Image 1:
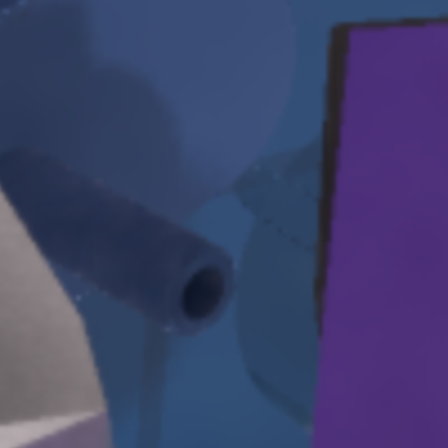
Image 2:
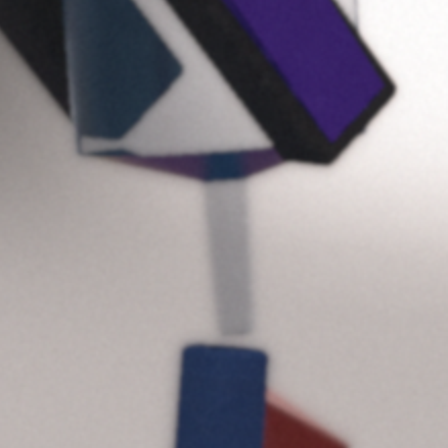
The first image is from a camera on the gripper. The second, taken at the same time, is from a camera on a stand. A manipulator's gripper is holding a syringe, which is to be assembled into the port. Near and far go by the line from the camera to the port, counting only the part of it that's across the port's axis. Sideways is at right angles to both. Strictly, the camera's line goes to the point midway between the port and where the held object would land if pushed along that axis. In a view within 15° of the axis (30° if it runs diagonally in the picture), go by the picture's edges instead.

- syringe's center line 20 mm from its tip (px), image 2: (218, 90)
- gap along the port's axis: 0.4 mm
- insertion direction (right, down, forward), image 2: [-0.08, 0.99, 0.08]
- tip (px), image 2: (236, 334)
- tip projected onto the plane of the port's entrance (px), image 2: (235, 339)
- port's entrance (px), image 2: (225, 347)
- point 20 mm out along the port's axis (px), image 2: (245, 96)
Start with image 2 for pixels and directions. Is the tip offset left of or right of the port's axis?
right
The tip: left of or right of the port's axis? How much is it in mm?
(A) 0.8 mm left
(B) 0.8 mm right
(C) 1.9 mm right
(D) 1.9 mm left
B
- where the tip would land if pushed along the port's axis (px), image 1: (248, 184)
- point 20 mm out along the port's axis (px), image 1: (401, 404)
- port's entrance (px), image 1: (203, 293)
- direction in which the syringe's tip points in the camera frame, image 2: [0.07, 0.99, 0.10]
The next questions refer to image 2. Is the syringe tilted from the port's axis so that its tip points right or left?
right
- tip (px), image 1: (251, 186)
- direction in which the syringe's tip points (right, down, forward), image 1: [-0.62, -0.28, 0.74]
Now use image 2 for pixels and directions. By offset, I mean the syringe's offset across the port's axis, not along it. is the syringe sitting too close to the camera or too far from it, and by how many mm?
too far from the camera, 8.5 mm
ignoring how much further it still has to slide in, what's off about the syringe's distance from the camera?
it's too far
